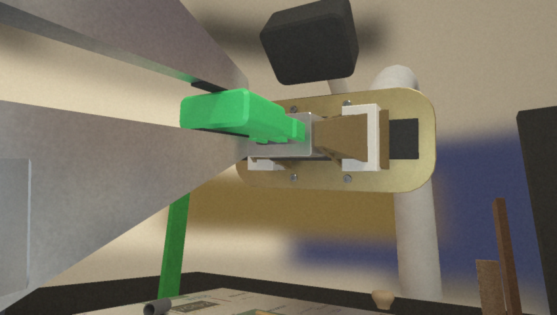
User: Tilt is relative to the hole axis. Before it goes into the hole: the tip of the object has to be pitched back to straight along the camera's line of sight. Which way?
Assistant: Away from the lens

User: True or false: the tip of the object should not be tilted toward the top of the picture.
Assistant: False

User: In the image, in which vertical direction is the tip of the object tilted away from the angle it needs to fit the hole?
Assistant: Down

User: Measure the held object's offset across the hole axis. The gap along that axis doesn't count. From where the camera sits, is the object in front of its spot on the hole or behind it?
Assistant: in front
